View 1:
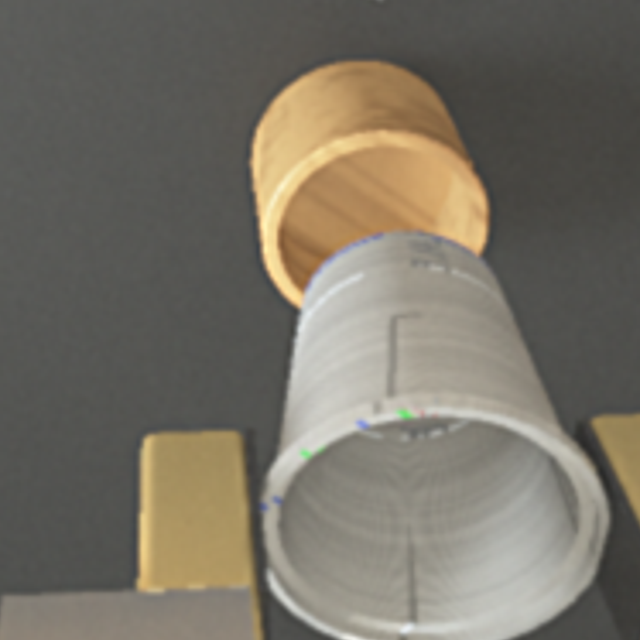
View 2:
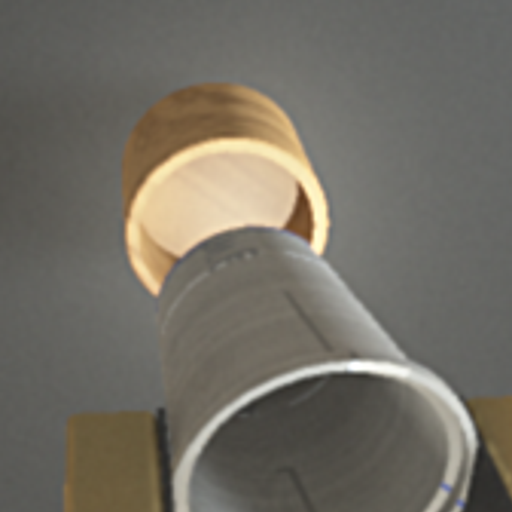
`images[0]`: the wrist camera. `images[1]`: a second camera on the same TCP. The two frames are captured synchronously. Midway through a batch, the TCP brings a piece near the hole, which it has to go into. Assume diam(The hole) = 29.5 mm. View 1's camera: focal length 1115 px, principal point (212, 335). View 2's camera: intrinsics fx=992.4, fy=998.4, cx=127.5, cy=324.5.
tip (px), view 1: (401, 316)
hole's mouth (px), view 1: (375, 235)
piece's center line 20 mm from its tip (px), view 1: (412, 414)
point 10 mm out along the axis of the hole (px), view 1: (386, 272)
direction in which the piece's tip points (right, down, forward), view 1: [0.07, -0.59, 0.80]
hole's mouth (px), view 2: (226, 233)
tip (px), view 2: (243, 305)
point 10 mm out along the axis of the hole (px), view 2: (233, 263)
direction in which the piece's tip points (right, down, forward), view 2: [-0.13, -0.54, 0.83]
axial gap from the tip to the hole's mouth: 21.6 mm
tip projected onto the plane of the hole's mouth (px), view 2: (226, 236)
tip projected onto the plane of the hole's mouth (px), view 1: (376, 232)
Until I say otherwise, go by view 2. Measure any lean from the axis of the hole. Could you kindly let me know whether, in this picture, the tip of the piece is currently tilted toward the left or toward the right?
The tip is tilted toward the left.
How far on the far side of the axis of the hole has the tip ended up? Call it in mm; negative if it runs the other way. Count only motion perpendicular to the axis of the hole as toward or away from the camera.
0.5
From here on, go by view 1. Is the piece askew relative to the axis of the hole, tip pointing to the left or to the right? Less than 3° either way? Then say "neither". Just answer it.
right
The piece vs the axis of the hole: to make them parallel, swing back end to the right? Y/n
yes
